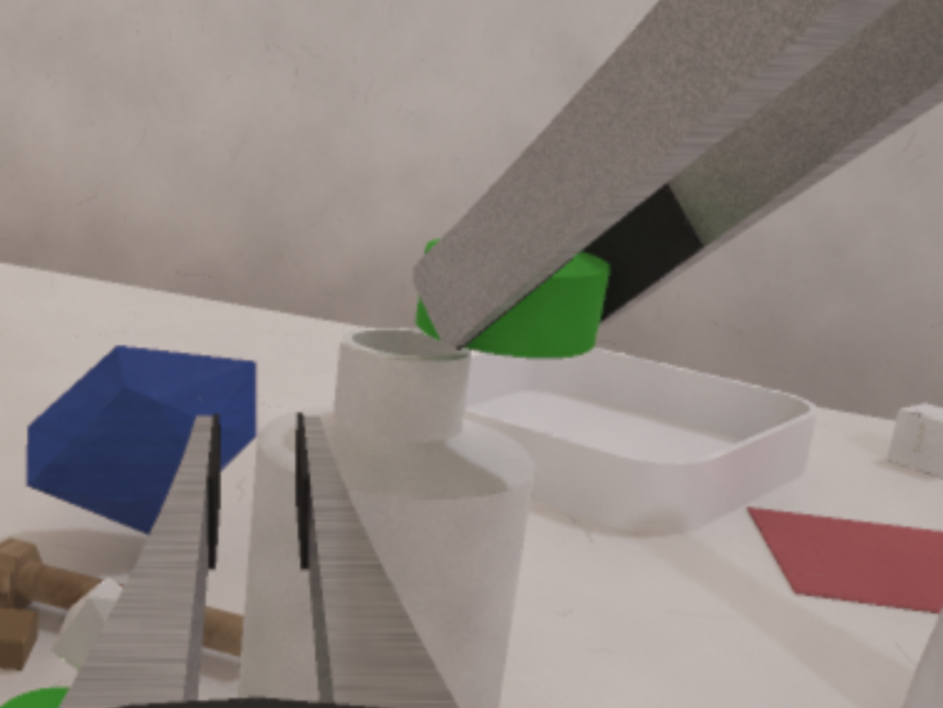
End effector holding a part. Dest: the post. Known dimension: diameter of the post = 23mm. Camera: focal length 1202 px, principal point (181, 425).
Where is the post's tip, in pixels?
(405, 342)
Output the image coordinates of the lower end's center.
(503, 333)
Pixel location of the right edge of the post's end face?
(469, 348)
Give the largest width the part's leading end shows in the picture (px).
181 px
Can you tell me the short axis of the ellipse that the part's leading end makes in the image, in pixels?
43 px
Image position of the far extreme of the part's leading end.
(502, 312)
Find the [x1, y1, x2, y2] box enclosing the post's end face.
[343, 327, 469, 358]
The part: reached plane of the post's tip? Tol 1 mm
No
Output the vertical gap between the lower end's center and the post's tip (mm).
6.3 mm
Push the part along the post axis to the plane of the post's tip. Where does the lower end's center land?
(498, 371)
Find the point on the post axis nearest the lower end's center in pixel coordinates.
(409, 306)
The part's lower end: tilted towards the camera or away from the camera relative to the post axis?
Away
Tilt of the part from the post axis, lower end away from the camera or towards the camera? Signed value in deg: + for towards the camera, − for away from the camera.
-2
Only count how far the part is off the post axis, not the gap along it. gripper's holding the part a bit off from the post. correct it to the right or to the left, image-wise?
to the left
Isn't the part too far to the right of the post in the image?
Yes
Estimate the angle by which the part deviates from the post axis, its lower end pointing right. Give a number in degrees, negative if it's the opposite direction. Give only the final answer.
-2
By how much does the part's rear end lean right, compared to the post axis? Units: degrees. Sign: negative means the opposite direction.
2
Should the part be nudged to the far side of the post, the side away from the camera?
Yes
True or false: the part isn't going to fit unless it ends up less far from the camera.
False
